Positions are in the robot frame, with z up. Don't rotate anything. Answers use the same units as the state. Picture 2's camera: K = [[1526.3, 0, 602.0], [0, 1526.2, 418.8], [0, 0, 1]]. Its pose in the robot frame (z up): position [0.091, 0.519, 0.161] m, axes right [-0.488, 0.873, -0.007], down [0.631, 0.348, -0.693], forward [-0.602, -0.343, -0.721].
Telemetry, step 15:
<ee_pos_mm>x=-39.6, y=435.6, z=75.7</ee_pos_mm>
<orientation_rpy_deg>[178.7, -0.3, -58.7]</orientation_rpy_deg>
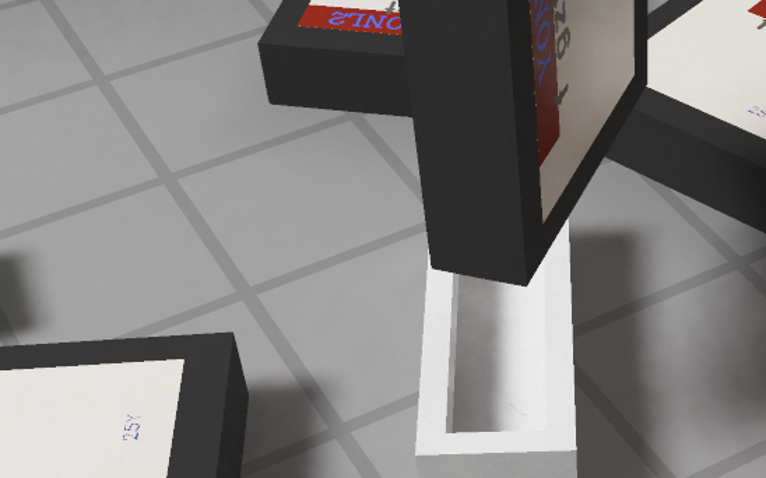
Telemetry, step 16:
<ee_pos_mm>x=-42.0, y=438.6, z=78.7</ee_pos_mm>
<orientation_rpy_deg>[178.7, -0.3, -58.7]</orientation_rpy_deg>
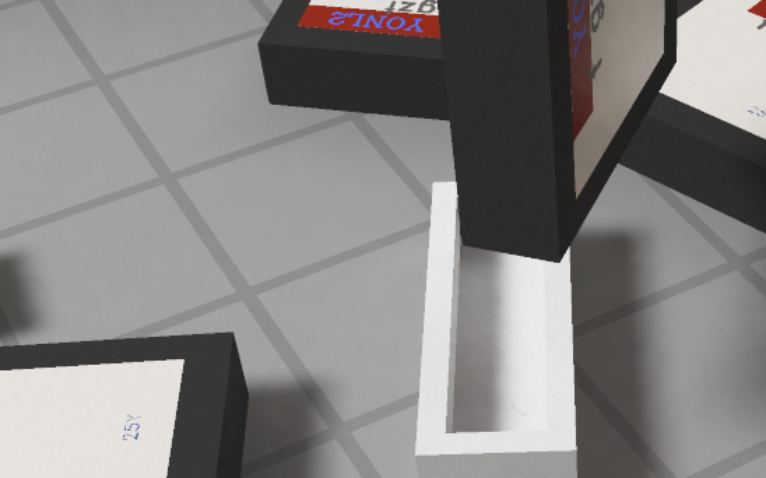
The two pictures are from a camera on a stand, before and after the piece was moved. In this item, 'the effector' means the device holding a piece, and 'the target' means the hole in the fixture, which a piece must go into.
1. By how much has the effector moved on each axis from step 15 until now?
x=-2.4, y=3.0, z=3.0
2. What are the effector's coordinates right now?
x=-42.0, y=438.6, z=78.7
